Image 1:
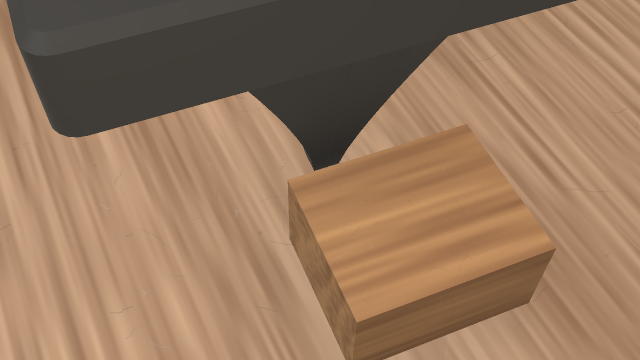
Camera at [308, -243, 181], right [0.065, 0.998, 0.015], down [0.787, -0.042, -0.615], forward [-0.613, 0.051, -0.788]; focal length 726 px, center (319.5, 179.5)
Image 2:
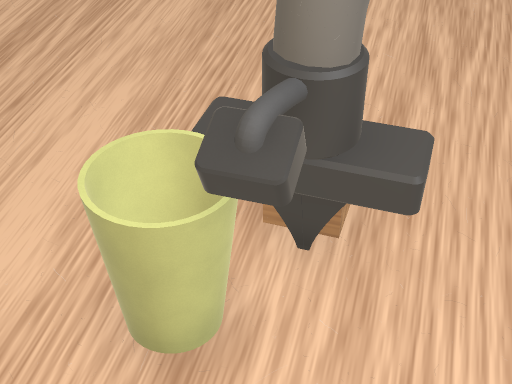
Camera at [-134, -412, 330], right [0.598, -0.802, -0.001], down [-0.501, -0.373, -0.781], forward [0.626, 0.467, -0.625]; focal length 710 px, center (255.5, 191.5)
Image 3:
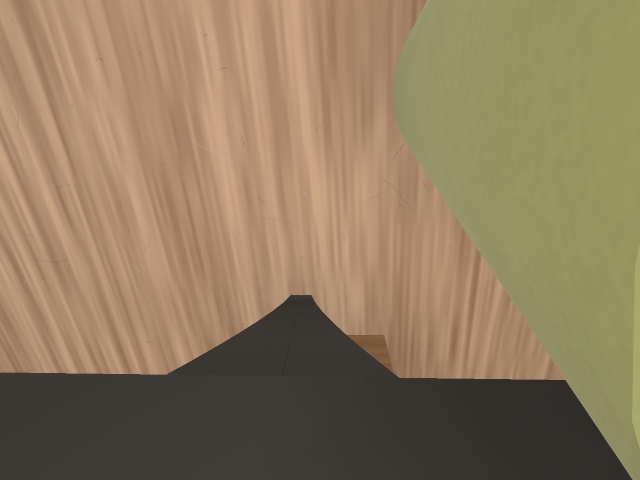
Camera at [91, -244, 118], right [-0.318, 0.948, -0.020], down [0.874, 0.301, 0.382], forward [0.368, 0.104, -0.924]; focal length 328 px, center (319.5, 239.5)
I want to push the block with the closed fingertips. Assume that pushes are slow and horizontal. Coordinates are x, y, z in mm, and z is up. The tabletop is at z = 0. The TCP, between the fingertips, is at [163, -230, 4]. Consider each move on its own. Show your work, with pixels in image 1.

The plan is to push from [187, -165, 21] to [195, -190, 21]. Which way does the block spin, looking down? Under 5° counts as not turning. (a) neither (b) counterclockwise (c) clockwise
Center of mass: [411, 242]
Path: [558, 179] to [479, 206]
The line of the push goes through the center of mass.
That leaves almost no lever to turn it.
Answer: a

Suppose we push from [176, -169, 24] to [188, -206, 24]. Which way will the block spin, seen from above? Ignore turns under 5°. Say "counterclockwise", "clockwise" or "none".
Center of mass: [411, 242]
Path: [540, 143] to [418, 183]
Looking along the push, its line passes 11 mm right of the center of mass.
Pushing on the right turns it counterclockwise.
Answer: counterclockwise
